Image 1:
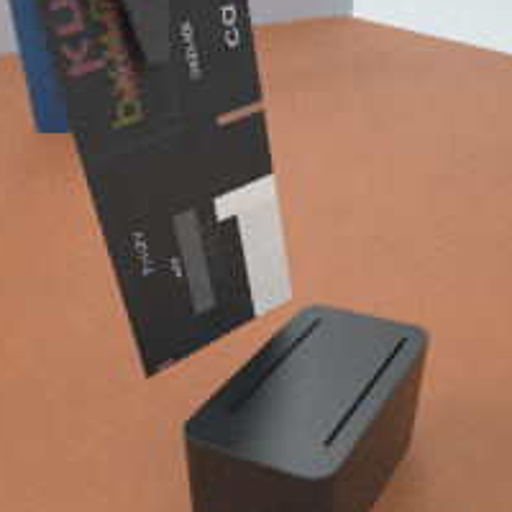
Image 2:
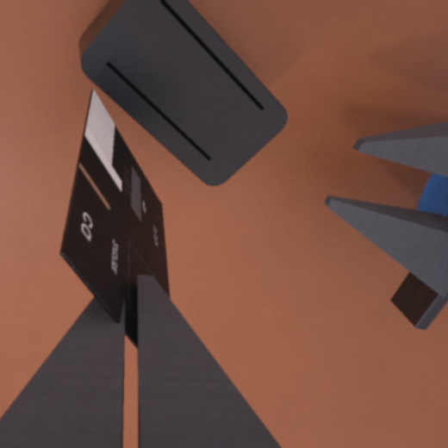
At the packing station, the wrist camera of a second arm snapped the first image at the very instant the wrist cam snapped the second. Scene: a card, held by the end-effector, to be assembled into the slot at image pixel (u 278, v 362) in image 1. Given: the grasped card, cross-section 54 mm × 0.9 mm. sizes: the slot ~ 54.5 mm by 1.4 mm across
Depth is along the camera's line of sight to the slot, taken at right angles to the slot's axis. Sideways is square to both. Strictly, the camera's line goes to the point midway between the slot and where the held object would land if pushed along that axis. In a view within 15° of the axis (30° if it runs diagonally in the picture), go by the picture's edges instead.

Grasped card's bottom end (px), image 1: (223, 335)
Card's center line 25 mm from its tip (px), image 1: (204, 247)
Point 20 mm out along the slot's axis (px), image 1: (279, 293)
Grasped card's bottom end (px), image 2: (129, 151)
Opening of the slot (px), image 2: (162, 114)
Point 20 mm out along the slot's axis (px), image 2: (172, 131)
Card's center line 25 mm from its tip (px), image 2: (129, 187)
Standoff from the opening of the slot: 4 mm
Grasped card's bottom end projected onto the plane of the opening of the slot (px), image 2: (128, 147)
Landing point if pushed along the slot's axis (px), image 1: (224, 347)
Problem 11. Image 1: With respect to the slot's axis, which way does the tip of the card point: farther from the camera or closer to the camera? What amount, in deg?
5° closer
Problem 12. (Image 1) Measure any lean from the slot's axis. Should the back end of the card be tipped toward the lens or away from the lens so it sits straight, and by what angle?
Toward the lens, 5°
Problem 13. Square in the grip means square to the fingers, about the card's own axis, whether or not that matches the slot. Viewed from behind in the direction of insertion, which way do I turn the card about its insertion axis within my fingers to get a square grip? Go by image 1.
Clockwise
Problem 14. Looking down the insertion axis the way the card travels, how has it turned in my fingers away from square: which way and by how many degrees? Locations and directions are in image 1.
Counterclockwise, 28 degrees
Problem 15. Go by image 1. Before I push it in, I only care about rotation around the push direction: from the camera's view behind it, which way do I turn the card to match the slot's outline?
Counterclockwise
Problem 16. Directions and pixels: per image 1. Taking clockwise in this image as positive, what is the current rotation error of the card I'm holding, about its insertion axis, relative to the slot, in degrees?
+18°
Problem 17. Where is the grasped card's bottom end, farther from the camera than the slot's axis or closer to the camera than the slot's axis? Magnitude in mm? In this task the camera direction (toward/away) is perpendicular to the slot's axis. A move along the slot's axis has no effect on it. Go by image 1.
9 mm farther
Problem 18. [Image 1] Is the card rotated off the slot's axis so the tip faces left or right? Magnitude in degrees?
9° right
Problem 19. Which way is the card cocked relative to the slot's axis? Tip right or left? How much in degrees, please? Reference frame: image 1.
9° right
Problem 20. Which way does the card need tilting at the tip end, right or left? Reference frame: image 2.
Left
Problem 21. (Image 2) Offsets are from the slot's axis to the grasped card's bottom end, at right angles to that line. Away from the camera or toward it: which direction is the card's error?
Away from the camera.
